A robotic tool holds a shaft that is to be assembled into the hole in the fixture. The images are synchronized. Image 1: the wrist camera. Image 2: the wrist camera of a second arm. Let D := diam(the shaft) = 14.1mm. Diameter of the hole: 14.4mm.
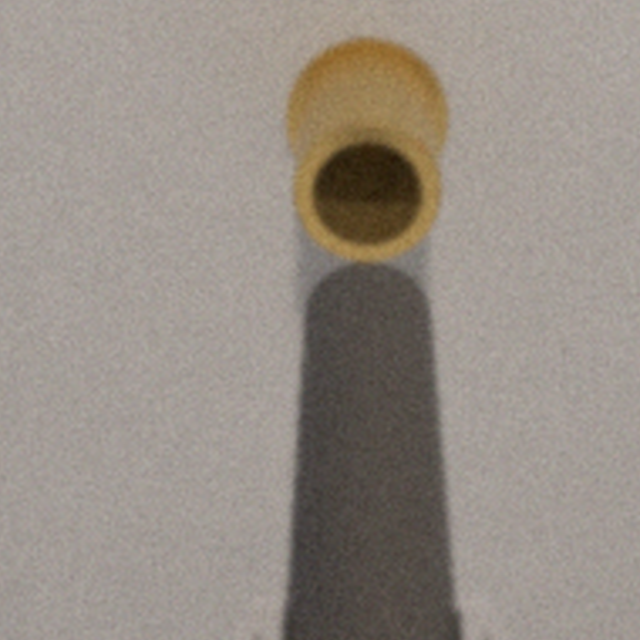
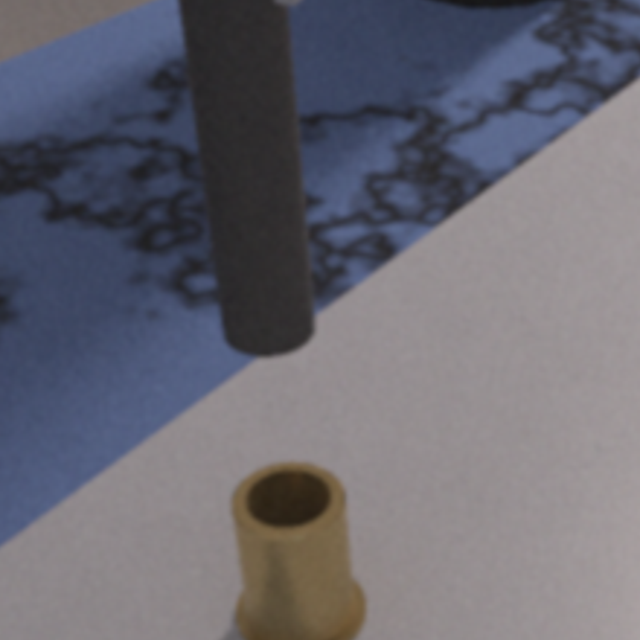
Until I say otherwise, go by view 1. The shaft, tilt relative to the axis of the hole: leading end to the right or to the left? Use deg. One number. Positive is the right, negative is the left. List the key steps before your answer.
Leading end at (367, 319)
50 mm back along its center line: (370, 597)
If it were straight, that would be at (368, 597)
The difference has a component of 2.2 px to the right
At about 11.97 px/mm, that's 2.2 / 11.97 = 0.2 mm
Its rear end leans asin(0.2 / 50) = 0° that way
So: 0
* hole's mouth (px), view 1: (367, 195)
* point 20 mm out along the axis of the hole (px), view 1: (367, 262)
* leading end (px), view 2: (269, 328)
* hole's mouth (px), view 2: (288, 498)
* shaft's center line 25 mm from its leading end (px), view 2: (253, 185)
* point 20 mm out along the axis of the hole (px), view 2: (277, 404)
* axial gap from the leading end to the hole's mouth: 34.7 mm
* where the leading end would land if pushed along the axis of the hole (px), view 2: (288, 497)
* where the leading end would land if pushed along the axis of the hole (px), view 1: (367, 194)
